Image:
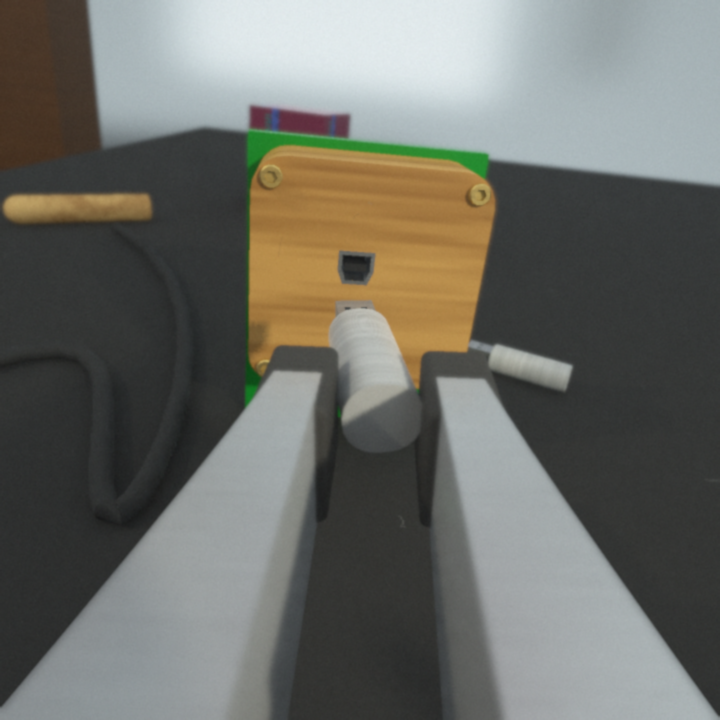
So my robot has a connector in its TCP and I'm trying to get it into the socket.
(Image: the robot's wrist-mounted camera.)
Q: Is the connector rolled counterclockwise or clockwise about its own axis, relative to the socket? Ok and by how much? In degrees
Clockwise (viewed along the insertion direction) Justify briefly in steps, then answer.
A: Across its tip, its midline runs from [335, 316] to [370, 315]
Matched to the socket, that would run from [335, 314] to [370, 316]
So it's rolled about 4° counterclockwise
Answer: 4° counterclockwise
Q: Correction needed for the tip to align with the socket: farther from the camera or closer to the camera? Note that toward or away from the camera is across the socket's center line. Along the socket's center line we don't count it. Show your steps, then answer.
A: Tip at [353, 315], socket at [355, 268]
Gap along the axis ≈ 41.2 mm
Pushed straight in, it lands at [342, 261]
Its miss has a component of 9.5 px closer to the camera
Scale that way ≈ 3.33 px/mm
Offset = 9.5 / 3.33 = 2.9 mm
Answer: farther
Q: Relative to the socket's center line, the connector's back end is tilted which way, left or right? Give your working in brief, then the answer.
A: Tip at [353, 315]
30 mm back along its center line: [369, 372]
If it were straight, that would be at [365, 379]
The difference has a component of 5.7 px right
At about 5.62 px/mm, that's 5.7 / 5.62 = 1.0 mm
Its back end leans asin(1.0 / 30) = 2° that way, so its tip points left
Answer: right
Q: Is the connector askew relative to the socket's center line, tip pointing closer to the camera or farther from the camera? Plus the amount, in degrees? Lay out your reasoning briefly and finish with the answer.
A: If it were straight, the connector would be seen about 23° from end-on
It's seen about 20° from end-on
Its back end leans 23 - 20 = 3° closer to the camera, so its tip points farther from the camera
Answer: 3° farther
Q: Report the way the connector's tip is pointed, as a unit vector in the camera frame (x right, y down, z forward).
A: [-0.12, -0.40, 0.91]
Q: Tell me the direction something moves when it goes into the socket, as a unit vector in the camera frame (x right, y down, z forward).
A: [-0.09, -0.45, 0.89]
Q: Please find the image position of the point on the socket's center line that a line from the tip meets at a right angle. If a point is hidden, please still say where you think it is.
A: [369, 324]
